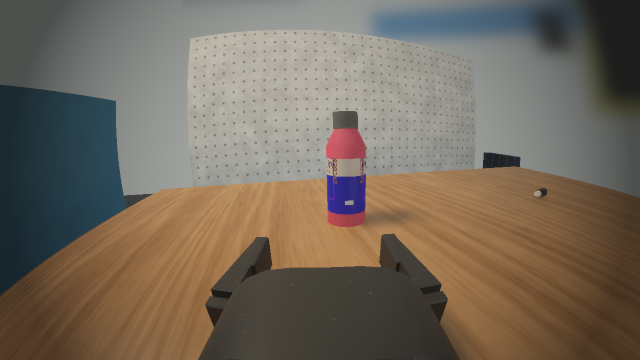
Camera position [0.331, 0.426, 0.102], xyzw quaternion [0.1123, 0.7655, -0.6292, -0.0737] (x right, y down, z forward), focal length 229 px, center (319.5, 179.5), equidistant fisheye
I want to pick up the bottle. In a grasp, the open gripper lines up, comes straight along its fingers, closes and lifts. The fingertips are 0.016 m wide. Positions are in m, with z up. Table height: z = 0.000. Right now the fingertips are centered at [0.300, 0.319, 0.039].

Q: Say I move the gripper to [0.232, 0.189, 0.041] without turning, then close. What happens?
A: It's held firmly, and lifts cleanly.

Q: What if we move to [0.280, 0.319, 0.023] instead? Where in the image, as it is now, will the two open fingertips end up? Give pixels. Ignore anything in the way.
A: [306, 270] and [405, 264]

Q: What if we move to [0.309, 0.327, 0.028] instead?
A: [259, 277] and [371, 275]

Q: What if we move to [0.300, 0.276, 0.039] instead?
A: [266, 224] and [350, 222]
